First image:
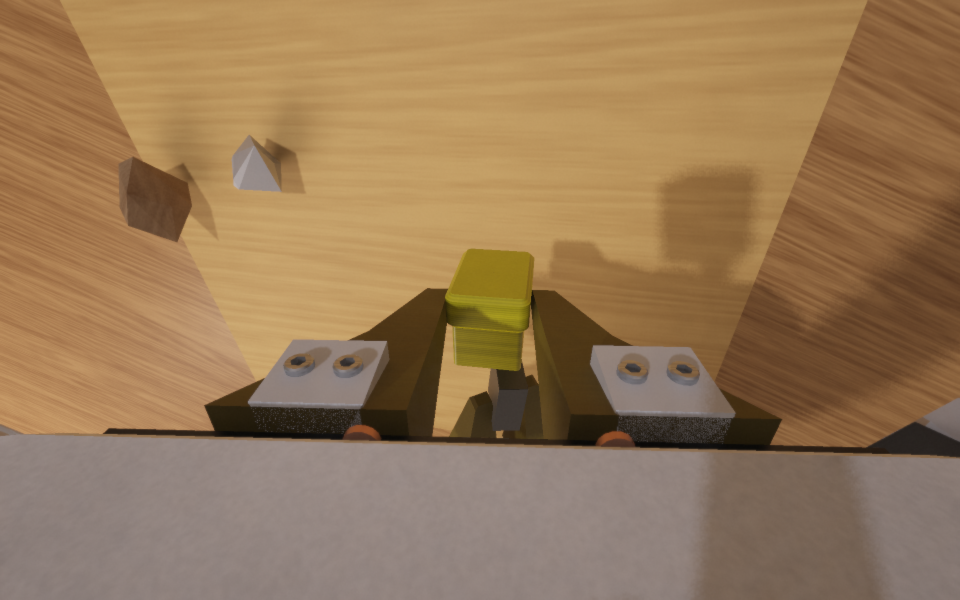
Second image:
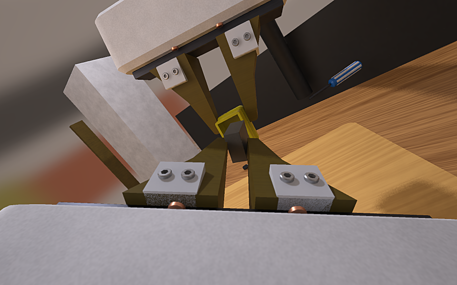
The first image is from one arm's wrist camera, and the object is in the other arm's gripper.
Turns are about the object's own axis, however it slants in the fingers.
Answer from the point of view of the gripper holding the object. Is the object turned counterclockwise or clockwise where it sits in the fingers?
Counterclockwise
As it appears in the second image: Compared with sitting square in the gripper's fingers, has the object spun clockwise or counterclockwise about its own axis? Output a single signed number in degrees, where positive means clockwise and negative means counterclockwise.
-17.3
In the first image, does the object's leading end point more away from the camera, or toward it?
Toward
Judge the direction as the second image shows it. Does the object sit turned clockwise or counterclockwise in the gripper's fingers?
Counterclockwise
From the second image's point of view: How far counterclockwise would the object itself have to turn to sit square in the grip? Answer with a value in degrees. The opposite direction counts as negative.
-17.3
